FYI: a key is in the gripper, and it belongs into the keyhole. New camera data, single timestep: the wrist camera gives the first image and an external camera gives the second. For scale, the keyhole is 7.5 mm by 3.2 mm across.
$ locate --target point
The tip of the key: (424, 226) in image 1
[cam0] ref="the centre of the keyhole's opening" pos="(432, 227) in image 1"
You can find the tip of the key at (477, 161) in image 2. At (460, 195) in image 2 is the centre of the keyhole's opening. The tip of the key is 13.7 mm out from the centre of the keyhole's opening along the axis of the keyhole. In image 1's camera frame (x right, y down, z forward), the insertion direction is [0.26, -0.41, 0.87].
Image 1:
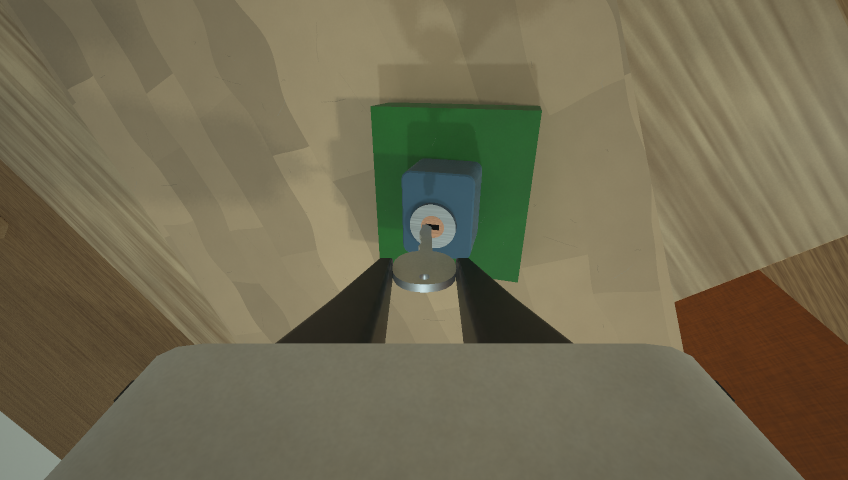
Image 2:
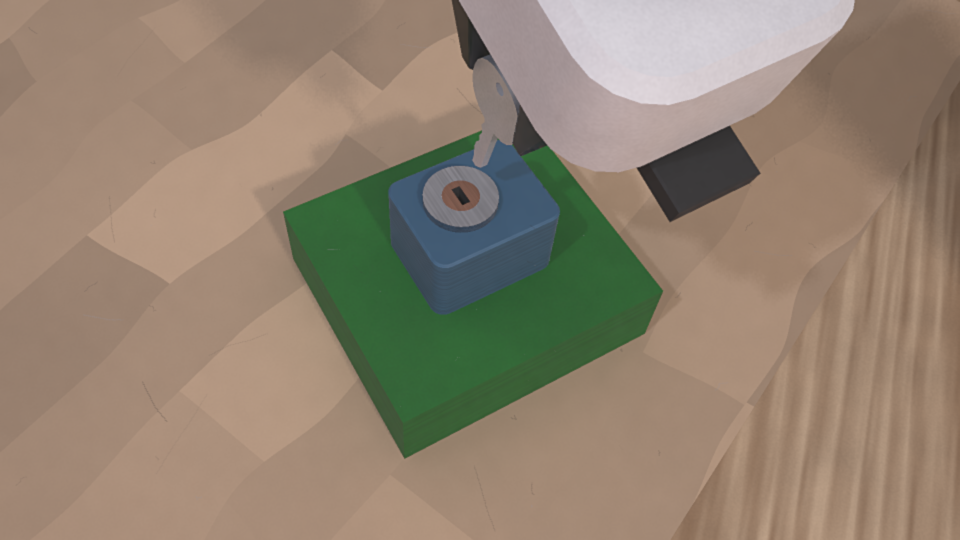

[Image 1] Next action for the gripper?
Swing the key's tail end 15° left, pivoting on its tip. Shift the key 0.8 mm right and 5.9 mm down in the image. Then push it straight in.
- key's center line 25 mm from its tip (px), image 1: (424, 251)
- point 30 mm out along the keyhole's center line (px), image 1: (416, 252)
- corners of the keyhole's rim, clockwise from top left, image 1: (425, 223), (439, 225), (439, 230), (425, 228)
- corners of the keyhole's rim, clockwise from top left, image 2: (451, 189), (459, 186), (470, 201), (462, 205)
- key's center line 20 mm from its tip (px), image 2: (487, 133)
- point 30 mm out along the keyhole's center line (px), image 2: (464, 136)
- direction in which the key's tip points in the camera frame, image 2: [-0.15, 0.32, 0.94]
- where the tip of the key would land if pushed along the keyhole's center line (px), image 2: (475, 187)
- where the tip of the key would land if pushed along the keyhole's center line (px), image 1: (431, 216)
